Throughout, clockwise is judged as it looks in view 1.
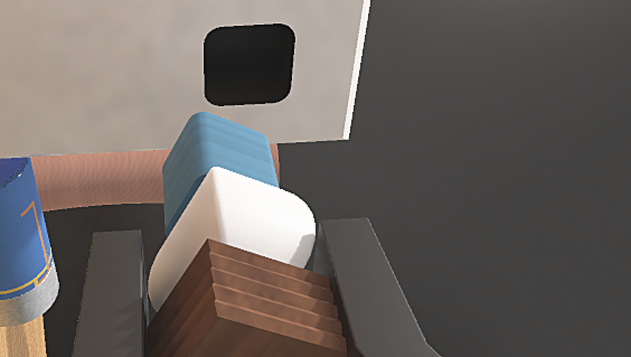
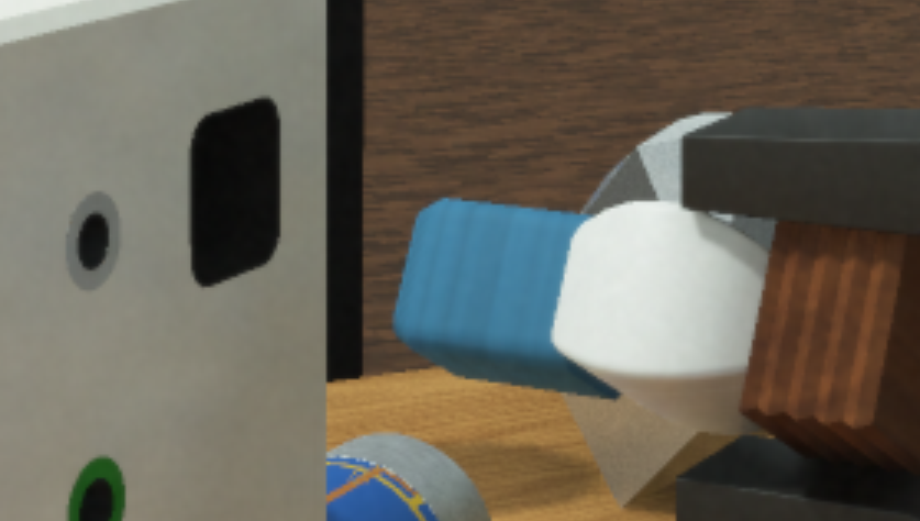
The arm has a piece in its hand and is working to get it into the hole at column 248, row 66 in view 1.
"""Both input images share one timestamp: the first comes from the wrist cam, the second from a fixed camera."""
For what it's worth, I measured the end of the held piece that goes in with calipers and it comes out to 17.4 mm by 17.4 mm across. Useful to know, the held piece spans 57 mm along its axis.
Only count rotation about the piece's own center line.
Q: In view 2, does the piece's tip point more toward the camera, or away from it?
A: away
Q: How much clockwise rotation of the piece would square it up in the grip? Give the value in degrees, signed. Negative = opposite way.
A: -27
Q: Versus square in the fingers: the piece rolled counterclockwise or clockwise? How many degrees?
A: 27 degrees clockwise
